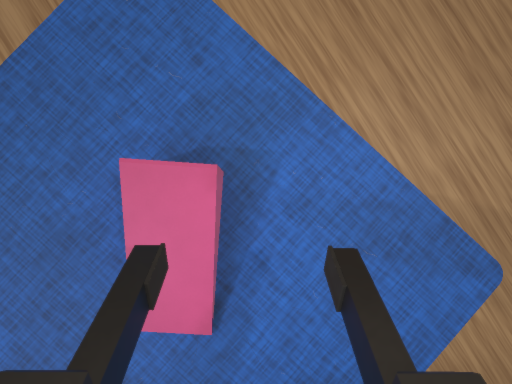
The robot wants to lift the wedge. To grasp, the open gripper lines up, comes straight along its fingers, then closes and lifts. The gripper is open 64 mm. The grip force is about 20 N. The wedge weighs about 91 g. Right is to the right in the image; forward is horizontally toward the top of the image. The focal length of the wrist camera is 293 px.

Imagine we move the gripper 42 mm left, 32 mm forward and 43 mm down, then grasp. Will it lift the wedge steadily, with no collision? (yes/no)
yes
